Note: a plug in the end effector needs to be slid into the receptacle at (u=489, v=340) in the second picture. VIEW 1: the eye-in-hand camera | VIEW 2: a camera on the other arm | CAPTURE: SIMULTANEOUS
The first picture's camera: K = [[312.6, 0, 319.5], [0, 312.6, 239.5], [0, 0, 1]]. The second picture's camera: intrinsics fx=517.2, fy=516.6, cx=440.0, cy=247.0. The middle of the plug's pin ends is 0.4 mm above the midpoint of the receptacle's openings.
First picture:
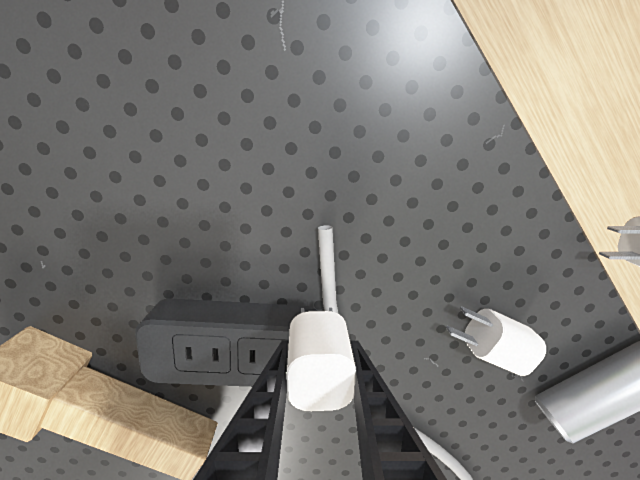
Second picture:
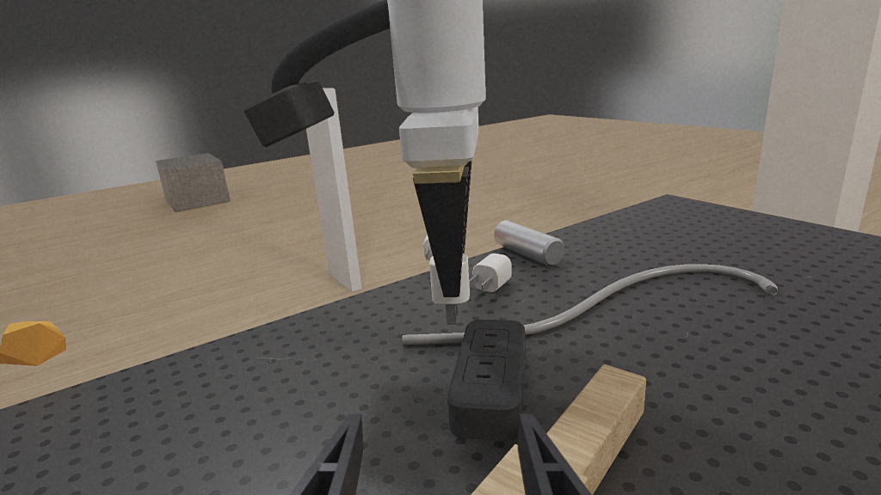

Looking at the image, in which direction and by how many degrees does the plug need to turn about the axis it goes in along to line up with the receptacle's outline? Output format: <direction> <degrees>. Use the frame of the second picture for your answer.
clockwise 4
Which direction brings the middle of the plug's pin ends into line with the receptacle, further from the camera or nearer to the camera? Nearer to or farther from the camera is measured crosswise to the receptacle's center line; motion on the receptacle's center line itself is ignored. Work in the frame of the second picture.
Nearer
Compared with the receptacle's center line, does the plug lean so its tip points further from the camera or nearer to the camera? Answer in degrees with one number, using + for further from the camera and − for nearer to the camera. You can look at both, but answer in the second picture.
-2
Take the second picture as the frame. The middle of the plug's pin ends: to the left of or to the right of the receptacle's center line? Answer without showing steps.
Left
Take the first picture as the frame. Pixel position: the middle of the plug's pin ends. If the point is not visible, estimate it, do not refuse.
[316, 313]
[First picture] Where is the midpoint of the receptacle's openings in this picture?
[265, 357]
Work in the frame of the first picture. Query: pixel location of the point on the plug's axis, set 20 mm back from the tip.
[318, 340]
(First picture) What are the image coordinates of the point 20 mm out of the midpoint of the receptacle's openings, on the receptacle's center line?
[258, 389]
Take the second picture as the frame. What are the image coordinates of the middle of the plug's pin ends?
[452, 320]
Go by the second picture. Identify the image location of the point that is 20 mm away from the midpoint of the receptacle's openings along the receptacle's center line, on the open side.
[488, 310]
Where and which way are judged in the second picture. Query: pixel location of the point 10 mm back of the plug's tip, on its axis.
[451, 306]
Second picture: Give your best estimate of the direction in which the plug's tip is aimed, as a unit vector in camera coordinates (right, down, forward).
[0.07, 0.94, 0.33]
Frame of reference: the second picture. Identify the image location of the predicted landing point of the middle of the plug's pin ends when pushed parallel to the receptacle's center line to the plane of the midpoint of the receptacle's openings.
[452, 320]
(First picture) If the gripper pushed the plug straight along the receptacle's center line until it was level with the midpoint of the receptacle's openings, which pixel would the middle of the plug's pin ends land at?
[316, 312]
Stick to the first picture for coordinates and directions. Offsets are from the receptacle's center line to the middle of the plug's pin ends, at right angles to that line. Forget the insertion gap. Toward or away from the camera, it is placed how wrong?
Too much toward the camera
